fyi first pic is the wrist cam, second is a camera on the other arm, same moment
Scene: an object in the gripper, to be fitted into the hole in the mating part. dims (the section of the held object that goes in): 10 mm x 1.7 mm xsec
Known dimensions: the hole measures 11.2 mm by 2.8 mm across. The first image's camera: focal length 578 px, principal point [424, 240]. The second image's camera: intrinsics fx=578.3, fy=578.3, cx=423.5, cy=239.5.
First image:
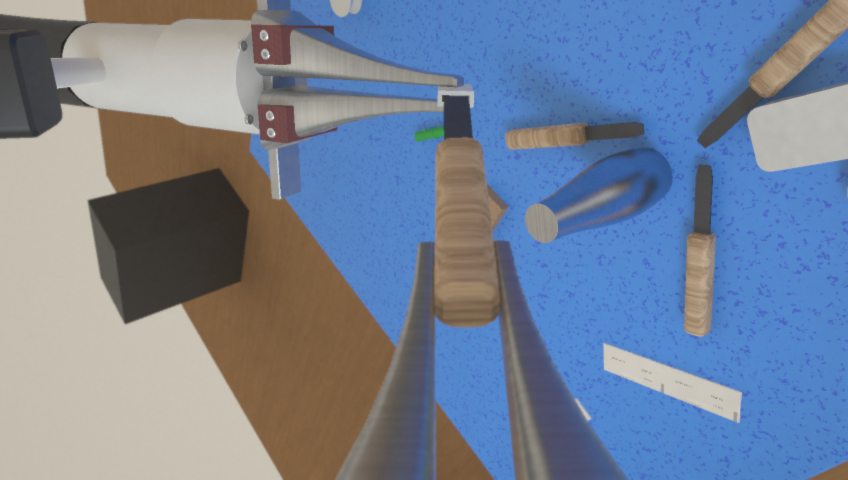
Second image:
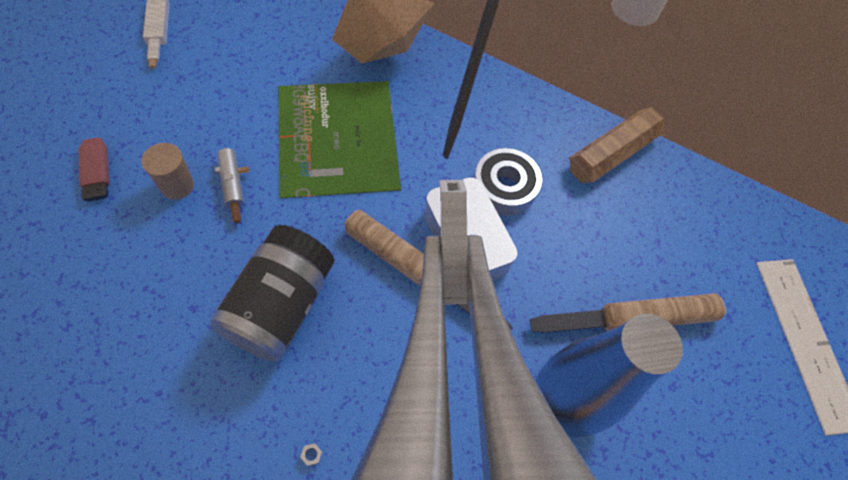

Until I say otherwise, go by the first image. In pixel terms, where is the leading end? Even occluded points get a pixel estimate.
[456, 96]
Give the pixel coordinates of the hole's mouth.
[455, 99]
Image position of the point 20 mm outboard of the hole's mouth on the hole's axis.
[456, 105]
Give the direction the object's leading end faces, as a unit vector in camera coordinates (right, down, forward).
[0.02, -0.63, 0.78]
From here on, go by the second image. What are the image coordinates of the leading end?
[445, 156]
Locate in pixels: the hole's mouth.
[452, 185]
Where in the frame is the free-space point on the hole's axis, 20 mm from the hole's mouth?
[452, 106]
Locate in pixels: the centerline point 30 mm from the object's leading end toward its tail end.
[481, 36]
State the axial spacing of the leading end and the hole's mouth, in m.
0.0075 m
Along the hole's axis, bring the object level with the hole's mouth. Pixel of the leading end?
[445, 185]
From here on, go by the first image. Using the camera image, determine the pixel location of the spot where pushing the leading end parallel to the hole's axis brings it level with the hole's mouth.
[455, 94]
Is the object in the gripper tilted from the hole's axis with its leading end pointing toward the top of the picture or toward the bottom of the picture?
Up
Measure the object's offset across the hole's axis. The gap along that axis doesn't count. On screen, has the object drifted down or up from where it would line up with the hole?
Up
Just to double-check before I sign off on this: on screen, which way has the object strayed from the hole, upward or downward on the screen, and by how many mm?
Upward, 1.9 mm
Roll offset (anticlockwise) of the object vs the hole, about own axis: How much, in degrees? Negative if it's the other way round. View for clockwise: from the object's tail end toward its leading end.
2
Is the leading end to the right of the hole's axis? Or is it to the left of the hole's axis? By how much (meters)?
Left, 0.0001 m
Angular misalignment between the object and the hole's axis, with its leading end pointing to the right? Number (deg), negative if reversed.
-1
